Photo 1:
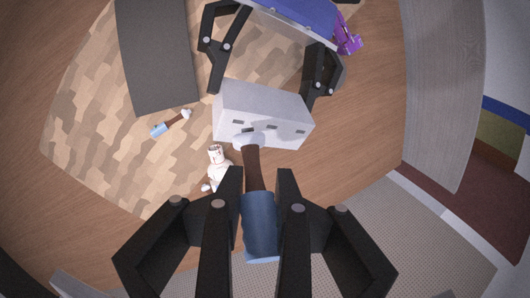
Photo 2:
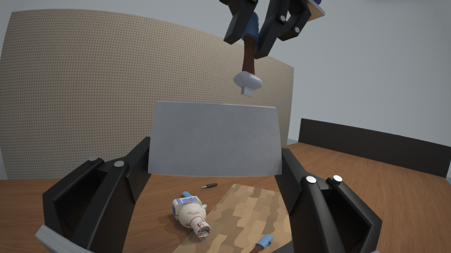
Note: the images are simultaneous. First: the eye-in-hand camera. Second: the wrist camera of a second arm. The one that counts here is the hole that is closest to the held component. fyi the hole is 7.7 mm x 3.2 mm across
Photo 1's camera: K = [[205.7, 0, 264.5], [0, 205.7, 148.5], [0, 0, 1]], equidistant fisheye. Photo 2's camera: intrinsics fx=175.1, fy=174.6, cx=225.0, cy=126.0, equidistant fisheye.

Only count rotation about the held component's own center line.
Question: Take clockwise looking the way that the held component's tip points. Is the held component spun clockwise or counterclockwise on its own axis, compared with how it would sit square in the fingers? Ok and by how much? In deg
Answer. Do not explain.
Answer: Counterclockwise, 5°
